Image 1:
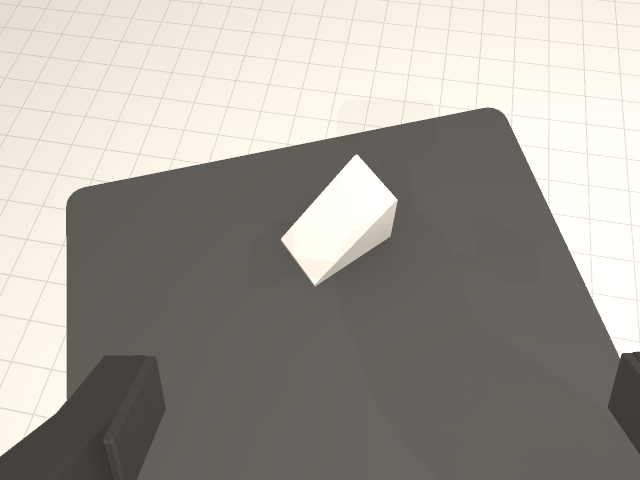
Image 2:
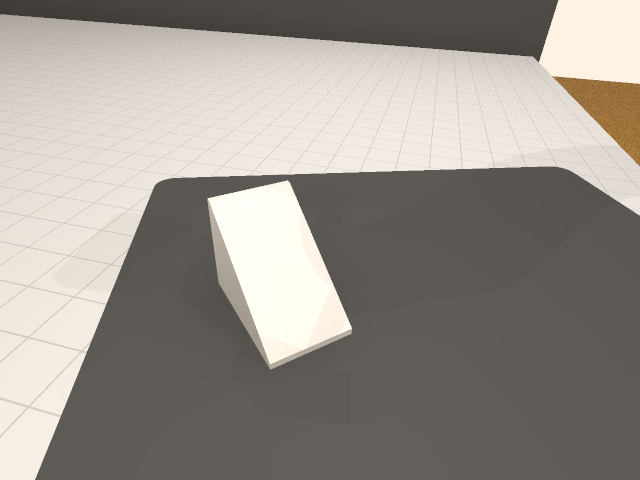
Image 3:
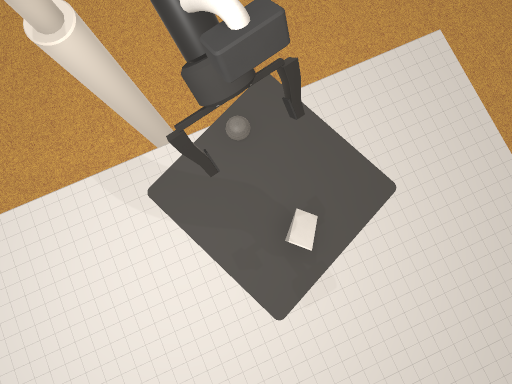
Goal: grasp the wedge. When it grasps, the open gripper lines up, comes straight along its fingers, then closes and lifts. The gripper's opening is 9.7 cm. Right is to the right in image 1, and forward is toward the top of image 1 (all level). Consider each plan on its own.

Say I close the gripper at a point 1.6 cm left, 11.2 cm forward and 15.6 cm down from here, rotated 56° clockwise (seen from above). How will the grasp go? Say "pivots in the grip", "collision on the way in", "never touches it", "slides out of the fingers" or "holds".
holds

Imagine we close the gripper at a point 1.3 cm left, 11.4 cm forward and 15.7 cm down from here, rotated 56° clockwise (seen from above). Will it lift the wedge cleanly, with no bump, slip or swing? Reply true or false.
true

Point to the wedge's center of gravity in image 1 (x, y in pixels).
(346, 220)
